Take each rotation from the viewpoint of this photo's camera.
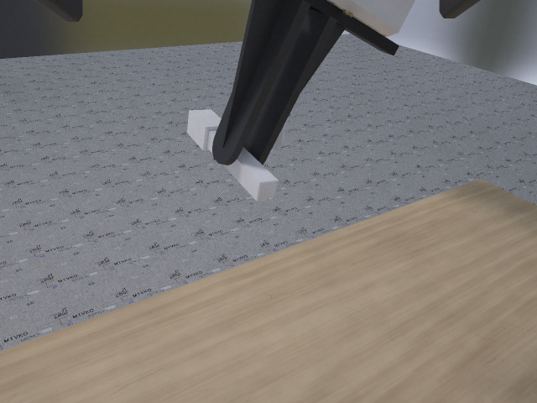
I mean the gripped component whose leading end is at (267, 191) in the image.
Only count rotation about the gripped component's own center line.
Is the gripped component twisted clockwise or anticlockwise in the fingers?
Anticlockwise
